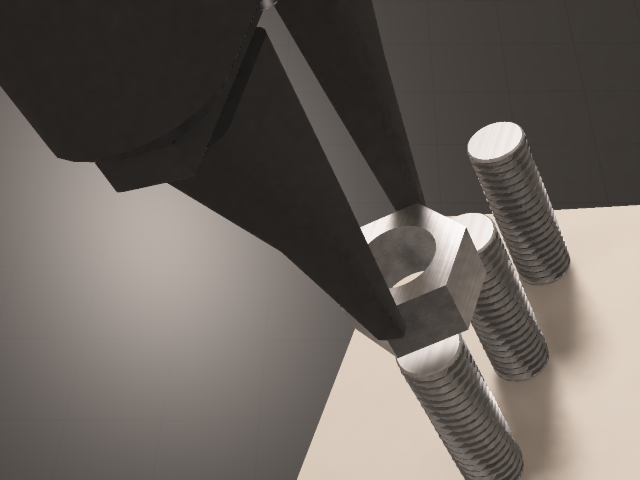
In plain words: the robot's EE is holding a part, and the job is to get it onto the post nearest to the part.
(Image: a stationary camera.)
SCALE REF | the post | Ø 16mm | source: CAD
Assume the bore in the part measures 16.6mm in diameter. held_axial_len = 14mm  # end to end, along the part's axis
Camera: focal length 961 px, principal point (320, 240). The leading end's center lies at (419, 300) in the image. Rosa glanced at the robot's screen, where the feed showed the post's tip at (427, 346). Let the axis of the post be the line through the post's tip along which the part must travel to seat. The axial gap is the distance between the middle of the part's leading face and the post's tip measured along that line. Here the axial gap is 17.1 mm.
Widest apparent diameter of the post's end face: 66 px
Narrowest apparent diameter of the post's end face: 48 px
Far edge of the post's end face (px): (416, 326)
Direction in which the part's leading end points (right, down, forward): [0.41, 0.68, 0.61]
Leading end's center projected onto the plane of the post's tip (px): (446, 351)
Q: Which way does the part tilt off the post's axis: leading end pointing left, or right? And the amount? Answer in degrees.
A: 0°
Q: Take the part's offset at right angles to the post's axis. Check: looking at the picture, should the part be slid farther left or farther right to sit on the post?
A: Farther left
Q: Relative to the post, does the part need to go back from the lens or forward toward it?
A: Back from the lens, 4 mm.
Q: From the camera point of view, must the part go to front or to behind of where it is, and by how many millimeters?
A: To behind, 4 mm
